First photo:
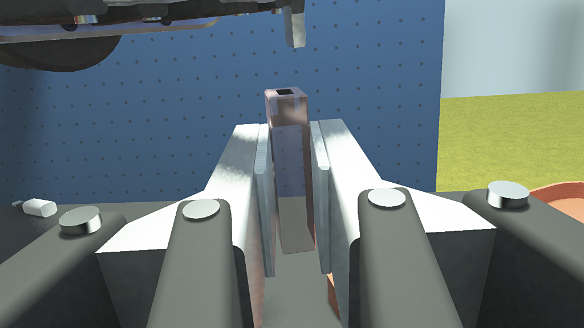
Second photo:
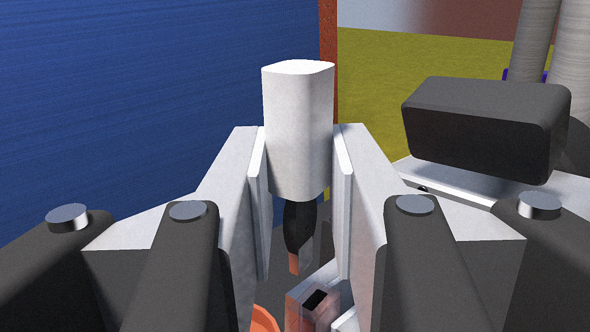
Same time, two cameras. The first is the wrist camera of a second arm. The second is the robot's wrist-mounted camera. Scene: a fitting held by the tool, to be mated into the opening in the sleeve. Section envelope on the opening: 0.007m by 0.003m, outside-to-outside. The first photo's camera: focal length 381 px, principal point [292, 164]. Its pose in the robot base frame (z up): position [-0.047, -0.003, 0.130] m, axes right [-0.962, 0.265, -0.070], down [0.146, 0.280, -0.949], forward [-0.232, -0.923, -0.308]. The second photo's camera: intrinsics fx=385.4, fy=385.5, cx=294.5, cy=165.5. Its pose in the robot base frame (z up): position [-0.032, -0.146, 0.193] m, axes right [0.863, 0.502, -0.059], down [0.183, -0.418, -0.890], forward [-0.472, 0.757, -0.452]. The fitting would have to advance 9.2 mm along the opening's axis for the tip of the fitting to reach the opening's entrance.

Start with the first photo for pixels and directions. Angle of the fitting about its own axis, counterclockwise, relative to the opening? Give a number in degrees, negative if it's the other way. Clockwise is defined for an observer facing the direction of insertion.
6
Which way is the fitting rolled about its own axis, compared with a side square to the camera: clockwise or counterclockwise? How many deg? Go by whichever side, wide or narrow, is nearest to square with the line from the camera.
15 degrees counterclockwise
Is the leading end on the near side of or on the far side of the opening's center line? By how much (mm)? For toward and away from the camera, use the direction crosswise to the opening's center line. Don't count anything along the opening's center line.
1.5 mm to the far side
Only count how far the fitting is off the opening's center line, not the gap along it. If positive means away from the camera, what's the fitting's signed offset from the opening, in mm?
+1.5 mm
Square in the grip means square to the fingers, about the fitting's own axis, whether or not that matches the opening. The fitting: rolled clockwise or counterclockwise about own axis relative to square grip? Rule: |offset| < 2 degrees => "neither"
Clockwise
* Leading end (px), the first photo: [295, 46]
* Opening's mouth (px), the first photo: [284, 91]
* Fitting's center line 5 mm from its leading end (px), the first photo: [294, 21]
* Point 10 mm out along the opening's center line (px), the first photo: [280, 44]
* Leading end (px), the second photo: [301, 267]
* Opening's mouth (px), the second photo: [314, 299]
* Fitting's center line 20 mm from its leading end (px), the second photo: [300, 196]
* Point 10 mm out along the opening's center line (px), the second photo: [314, 268]
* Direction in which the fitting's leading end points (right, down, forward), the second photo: [0.02, 0.90, 0.43]
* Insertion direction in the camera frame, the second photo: [0.03, 0.90, 0.43]
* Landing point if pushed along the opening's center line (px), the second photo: [302, 296]
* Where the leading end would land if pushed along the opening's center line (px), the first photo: [298, 89]
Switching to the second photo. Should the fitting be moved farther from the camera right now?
No
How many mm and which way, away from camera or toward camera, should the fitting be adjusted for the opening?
1.1 mm toward the camera.
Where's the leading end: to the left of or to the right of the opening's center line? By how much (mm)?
3.2 mm left
